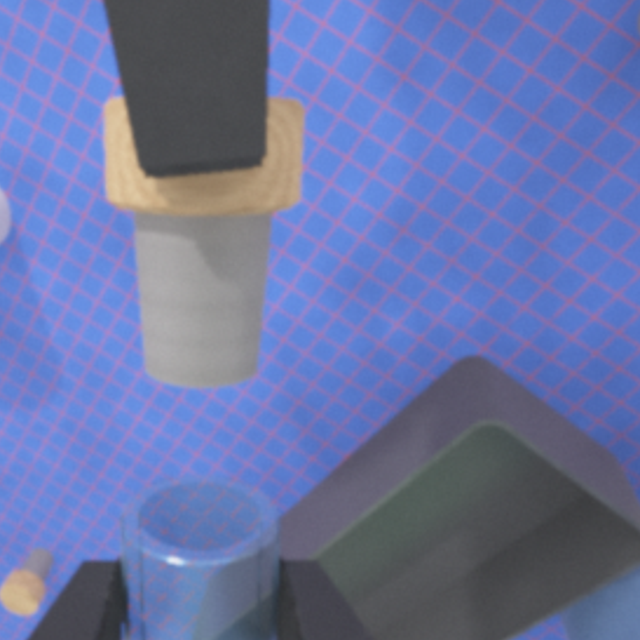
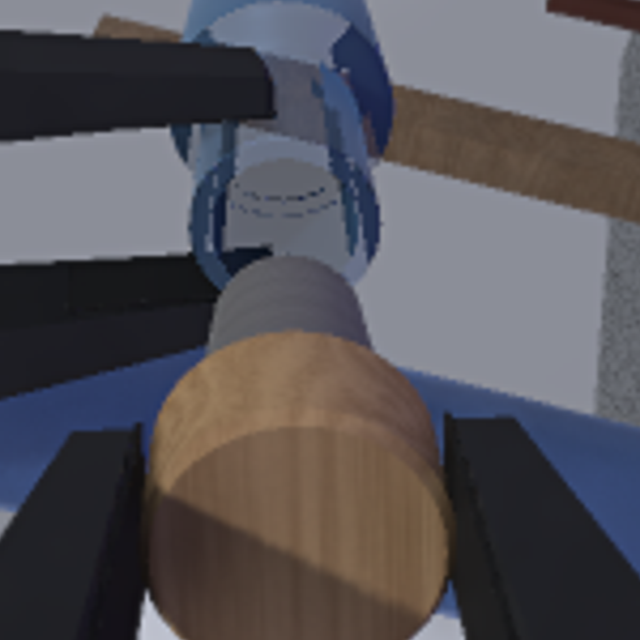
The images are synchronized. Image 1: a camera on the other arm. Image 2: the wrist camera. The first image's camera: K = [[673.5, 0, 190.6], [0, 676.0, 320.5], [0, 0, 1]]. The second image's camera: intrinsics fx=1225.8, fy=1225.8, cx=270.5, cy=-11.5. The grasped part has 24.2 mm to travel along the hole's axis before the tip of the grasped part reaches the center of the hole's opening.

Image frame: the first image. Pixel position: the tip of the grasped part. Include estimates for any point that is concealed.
(201, 367)

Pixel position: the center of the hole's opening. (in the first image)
(200, 513)

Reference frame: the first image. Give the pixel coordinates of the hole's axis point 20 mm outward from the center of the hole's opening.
(200, 394)

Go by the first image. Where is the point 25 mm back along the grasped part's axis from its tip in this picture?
(203, 195)

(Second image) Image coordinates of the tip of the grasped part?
(288, 322)

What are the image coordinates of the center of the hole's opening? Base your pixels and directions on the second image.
(284, 228)

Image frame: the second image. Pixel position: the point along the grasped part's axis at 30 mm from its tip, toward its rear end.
(295, 498)

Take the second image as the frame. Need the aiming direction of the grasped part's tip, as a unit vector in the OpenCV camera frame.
[-0.01, -0.25, 0.97]

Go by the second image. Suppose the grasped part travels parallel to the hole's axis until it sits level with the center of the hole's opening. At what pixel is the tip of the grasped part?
(285, 229)

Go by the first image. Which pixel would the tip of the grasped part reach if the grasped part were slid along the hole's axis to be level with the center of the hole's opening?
(201, 513)

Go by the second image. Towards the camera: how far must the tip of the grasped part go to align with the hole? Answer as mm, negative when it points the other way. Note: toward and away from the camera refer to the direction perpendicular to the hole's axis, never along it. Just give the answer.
0.2
